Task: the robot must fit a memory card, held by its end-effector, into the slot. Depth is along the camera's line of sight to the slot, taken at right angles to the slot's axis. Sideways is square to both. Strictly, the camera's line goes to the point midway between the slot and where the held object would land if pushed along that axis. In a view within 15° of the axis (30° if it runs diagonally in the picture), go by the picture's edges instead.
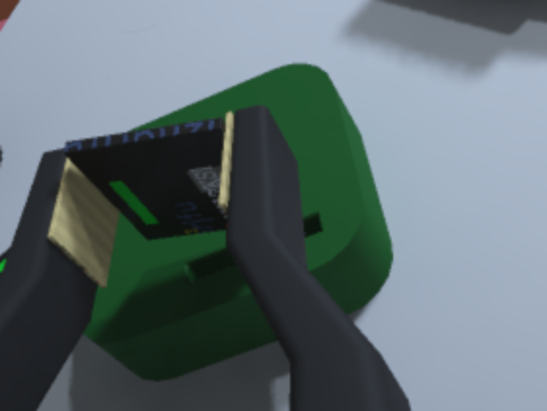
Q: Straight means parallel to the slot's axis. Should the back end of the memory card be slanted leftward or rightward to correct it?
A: It should be slanted leftward.

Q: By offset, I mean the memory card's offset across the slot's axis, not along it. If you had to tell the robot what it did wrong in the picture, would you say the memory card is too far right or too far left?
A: I'd say it's too far left.

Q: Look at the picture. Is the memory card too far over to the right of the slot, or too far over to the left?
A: left

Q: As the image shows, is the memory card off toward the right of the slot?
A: No

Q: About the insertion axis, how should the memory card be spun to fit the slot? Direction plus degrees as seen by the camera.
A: CCW 10°

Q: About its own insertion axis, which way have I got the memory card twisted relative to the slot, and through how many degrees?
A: Clockwise, through 10 degrees.

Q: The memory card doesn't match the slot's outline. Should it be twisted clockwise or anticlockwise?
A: anticlockwise

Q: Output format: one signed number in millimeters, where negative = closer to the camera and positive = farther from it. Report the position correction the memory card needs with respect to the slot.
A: -6

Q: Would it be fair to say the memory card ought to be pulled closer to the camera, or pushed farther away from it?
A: pulled

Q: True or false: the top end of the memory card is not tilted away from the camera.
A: True

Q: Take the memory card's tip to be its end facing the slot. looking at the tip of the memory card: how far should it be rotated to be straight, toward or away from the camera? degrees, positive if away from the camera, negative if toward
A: -13°
